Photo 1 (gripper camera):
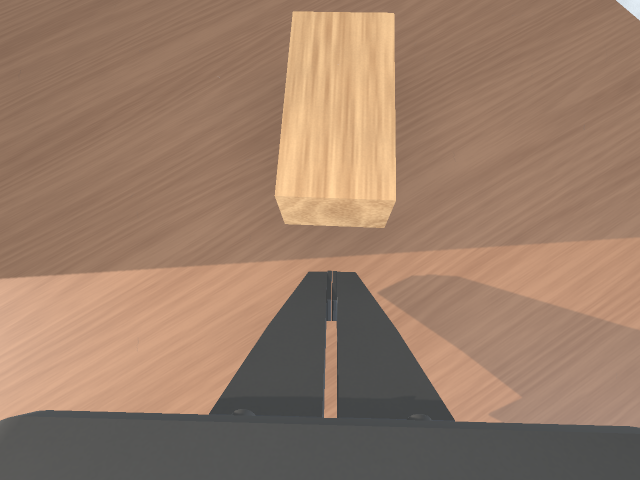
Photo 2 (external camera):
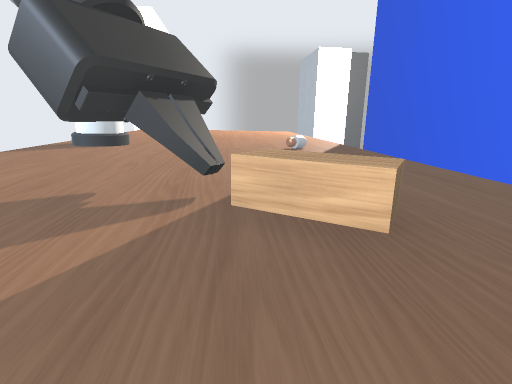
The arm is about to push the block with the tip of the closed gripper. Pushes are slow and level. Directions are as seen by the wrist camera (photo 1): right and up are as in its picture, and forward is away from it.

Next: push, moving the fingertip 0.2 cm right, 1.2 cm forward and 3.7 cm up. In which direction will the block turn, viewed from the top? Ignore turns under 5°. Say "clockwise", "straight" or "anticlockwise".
straight

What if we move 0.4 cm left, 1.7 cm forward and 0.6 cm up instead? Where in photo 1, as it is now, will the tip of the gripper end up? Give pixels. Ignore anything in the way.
(320, 261)

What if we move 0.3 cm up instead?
(332, 272)

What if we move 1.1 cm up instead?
(330, 251)
